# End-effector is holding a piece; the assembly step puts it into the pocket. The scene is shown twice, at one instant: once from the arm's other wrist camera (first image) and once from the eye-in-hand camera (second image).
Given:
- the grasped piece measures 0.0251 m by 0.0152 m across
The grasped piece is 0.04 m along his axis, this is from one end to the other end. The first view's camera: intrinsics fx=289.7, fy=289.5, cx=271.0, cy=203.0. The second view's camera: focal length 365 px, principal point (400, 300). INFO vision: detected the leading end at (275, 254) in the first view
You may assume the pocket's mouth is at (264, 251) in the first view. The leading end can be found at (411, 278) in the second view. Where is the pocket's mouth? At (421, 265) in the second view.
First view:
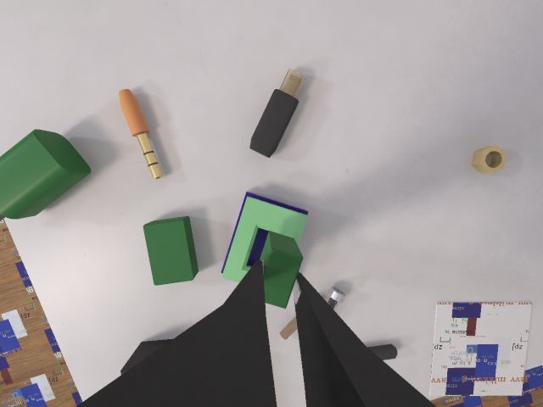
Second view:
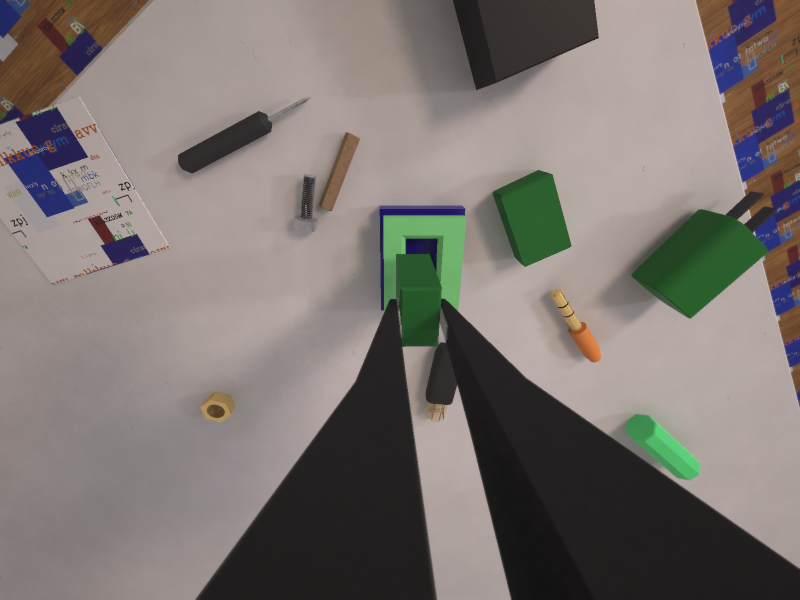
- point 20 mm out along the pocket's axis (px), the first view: (264, 261)
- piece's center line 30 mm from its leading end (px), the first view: (277, 271)
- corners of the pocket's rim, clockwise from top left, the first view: (258, 228), (283, 235), (270, 274), (245, 267)
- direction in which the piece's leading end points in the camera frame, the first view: [-0.03, -0.10, 0.99]
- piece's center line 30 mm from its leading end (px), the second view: (417, 307)
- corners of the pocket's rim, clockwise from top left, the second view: (405, 239), (439, 239), (436, 289), (405, 289)
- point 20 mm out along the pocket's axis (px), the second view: (426, 280)
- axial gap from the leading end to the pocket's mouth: 10.0 mm
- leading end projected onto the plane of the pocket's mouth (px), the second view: (410, 271)
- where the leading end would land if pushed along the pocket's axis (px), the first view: (274, 249)
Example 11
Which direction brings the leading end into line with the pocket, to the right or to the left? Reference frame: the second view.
right
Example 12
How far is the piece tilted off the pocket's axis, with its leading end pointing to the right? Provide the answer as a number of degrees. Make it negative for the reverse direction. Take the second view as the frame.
0
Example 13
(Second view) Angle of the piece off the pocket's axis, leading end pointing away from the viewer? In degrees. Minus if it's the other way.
0
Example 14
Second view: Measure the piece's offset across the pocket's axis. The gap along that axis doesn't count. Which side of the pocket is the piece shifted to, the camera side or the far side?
The far side, 1.6 mm.
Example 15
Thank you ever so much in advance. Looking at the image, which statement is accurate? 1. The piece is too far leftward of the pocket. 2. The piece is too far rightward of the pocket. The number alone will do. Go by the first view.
2
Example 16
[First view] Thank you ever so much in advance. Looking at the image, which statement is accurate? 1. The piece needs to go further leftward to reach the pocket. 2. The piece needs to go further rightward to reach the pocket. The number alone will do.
1
